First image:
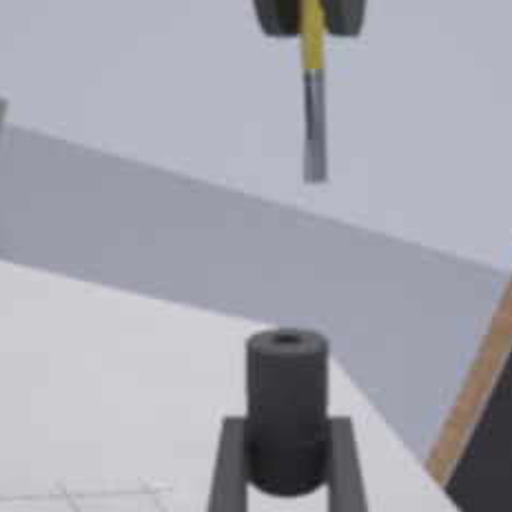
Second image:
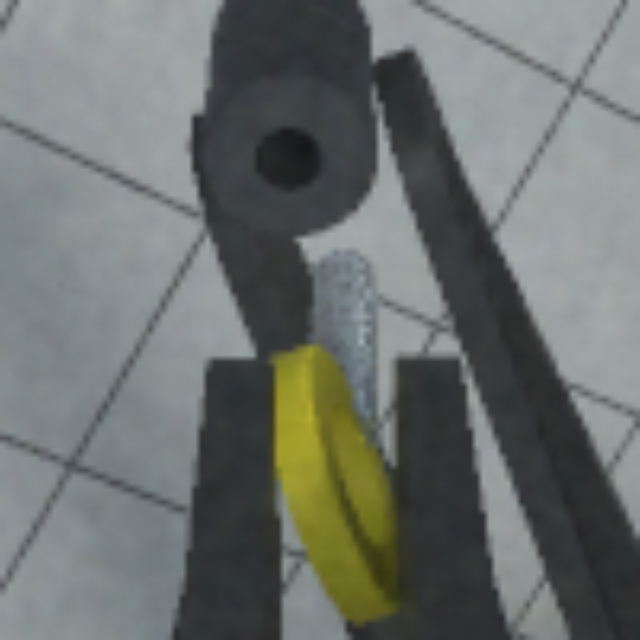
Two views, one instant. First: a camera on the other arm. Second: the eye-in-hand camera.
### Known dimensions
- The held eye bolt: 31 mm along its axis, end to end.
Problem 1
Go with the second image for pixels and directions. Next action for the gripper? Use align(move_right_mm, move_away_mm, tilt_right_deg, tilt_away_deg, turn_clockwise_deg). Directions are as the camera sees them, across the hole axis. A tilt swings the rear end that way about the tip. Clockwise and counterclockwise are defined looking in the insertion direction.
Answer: align(-3.6, 2.6, 2, -1, 0)
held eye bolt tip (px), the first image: (315, 182)
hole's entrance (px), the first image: (286, 339)
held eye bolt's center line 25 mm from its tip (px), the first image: (310, 9)
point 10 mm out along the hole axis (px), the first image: (286, 274)
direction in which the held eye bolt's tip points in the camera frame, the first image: [0.03, 0.98, 0.17]
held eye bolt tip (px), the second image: (344, 276)
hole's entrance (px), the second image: (289, 159)
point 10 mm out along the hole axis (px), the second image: (287, 221)
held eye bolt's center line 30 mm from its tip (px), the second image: (335, 555)
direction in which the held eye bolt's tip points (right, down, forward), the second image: [-0.01, -0.28, 0.96]
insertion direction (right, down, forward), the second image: [-0.04, -0.27, 0.96]
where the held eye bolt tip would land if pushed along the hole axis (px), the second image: (339, 125)
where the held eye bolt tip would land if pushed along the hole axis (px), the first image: (314, 336)
